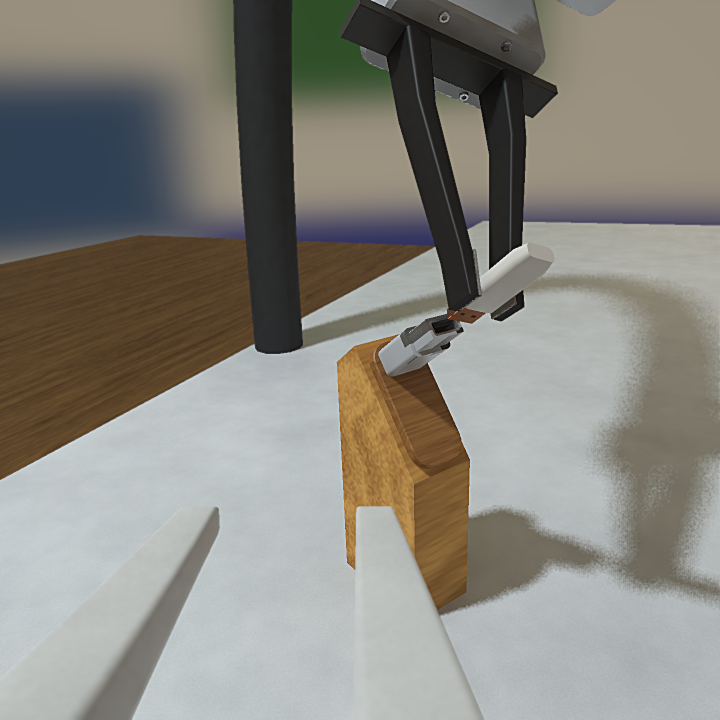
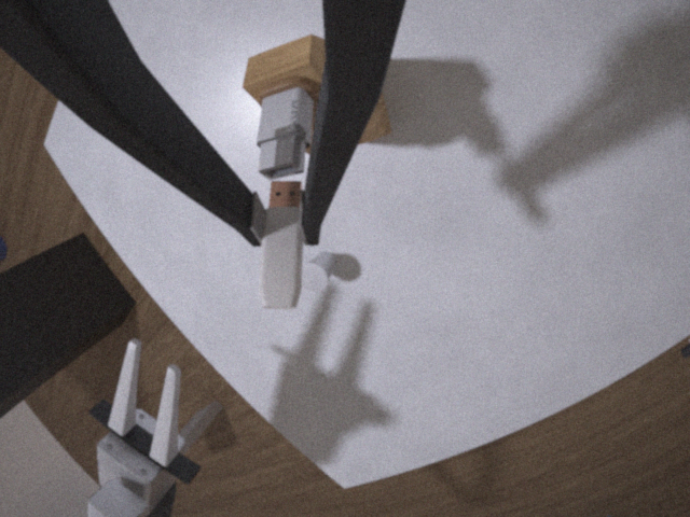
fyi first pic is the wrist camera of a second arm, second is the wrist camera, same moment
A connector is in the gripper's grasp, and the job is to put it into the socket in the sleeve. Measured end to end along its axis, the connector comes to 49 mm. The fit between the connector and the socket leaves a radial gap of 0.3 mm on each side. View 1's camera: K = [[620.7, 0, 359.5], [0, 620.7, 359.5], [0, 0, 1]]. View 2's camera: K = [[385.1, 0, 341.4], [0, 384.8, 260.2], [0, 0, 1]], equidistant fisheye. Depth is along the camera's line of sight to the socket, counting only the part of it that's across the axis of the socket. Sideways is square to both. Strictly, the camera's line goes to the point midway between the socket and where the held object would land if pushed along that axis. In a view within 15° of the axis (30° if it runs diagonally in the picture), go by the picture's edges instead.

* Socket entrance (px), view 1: (444, 325)
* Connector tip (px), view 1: (459, 316)
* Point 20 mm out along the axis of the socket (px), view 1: (473, 303)
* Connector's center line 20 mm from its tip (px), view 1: (489, 293)
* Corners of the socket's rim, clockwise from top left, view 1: (430, 323), (453, 317), (458, 328), (435, 334)
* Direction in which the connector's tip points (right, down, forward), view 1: [-0.44, 0.39, 0.81]
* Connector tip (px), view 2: (286, 183)
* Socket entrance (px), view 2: (280, 171)
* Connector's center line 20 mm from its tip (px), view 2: (283, 230)
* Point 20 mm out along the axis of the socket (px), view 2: (277, 217)
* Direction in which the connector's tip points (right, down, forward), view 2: [0.01, -0.96, 0.30]
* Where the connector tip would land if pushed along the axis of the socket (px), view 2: (287, 169)
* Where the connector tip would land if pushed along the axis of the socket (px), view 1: (450, 323)
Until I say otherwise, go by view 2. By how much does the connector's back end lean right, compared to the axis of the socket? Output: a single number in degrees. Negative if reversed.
0
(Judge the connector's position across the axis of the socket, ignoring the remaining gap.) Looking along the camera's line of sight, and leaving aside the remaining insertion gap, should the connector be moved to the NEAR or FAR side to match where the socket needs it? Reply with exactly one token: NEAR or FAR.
FAR
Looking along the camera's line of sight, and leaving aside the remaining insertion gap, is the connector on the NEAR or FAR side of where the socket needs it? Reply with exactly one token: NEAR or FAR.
NEAR
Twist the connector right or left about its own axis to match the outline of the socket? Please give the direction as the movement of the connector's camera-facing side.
Left
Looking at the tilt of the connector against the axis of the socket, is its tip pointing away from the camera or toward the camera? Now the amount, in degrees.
Away, 1°
